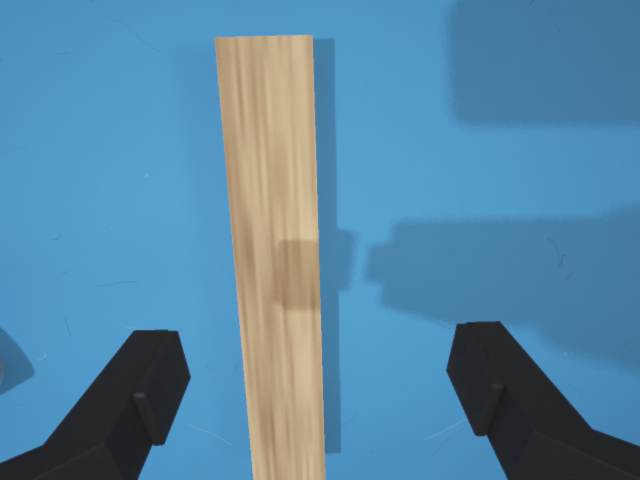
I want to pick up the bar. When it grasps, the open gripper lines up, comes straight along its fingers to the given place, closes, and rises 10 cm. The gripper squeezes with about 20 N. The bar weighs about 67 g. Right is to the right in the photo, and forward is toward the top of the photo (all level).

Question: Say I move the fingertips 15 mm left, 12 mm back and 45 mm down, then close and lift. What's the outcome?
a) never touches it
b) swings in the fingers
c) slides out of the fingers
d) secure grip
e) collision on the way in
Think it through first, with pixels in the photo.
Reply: Open fingertips: (194, 317) and (362, 313)
Their height above the table: 26 mm
Way in: clear.
Between the pads: nothing. They close 8 mm short of it.
Answer: a

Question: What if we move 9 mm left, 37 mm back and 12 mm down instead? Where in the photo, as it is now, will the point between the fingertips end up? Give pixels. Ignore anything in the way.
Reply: (289, 437)

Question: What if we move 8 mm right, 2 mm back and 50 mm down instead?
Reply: (336, 288)
